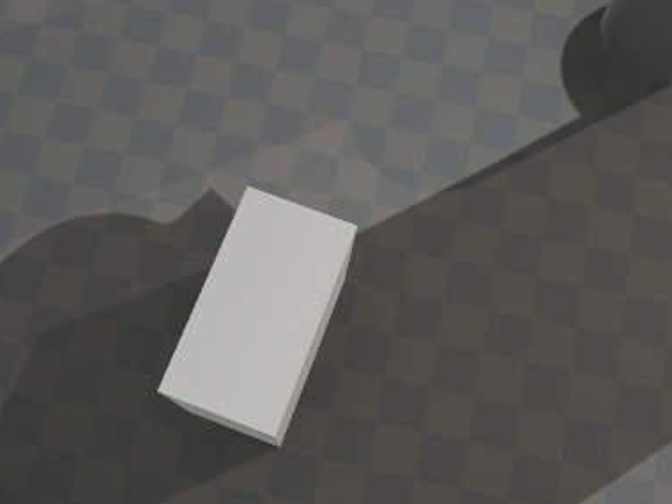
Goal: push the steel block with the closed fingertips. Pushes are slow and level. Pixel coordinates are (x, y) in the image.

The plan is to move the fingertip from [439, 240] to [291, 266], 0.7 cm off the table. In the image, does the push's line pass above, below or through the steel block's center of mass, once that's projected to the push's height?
Above it

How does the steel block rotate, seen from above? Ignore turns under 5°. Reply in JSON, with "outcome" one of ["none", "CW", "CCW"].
{"outcome": "CCW"}
